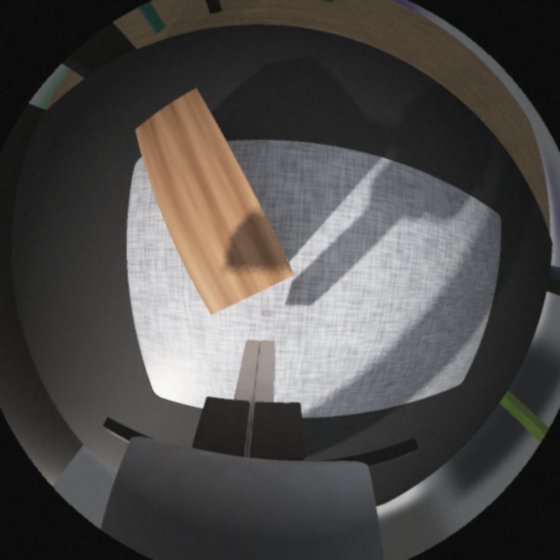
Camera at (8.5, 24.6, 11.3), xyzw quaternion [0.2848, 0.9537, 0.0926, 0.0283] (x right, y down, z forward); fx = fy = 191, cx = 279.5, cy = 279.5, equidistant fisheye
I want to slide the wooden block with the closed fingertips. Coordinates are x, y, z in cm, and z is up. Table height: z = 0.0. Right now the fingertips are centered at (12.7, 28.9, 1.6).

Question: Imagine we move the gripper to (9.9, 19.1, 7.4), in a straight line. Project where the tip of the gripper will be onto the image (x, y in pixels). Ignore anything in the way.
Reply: (137, 123)

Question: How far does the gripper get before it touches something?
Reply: About 3.1 cm

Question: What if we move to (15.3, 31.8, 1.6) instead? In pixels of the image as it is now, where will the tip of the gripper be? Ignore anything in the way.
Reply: (253, 392)

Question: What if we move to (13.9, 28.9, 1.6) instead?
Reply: (243, 355)
